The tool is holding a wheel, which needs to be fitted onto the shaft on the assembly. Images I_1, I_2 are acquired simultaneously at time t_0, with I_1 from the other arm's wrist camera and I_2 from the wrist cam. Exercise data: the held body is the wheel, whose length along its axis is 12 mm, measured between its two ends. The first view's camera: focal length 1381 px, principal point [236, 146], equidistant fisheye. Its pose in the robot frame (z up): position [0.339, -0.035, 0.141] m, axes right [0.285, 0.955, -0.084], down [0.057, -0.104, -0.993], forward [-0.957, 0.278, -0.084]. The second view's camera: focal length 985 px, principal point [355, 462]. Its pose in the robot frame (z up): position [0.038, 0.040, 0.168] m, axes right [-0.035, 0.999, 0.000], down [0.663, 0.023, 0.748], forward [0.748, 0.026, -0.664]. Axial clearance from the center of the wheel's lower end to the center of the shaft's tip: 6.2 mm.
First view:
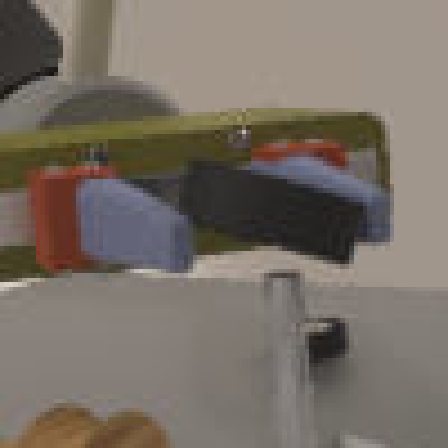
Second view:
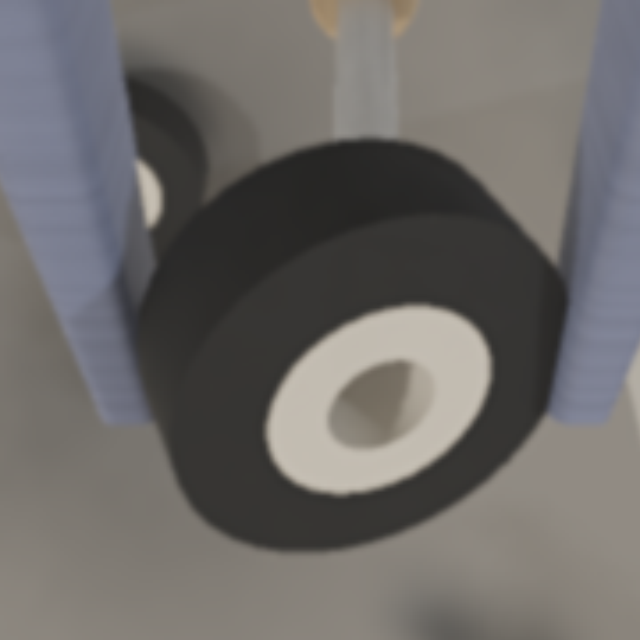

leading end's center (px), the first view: [261, 244]
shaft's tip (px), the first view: [282, 274]
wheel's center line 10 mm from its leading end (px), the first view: [275, 192]
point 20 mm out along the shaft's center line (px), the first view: [274, 169]
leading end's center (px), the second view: [328, 318]
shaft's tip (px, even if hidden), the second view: [368, 281]
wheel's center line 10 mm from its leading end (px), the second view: [372, 390]
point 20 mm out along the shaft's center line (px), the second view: [370, 440]
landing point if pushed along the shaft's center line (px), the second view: [330, 274]
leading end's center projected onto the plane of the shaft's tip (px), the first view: [263, 276]
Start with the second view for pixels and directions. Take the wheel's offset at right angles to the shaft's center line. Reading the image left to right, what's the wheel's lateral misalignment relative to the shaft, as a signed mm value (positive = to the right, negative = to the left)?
-3.5 mm
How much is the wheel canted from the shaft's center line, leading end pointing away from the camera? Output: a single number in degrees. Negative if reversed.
2
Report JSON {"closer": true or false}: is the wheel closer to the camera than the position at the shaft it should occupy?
{"closer": true}
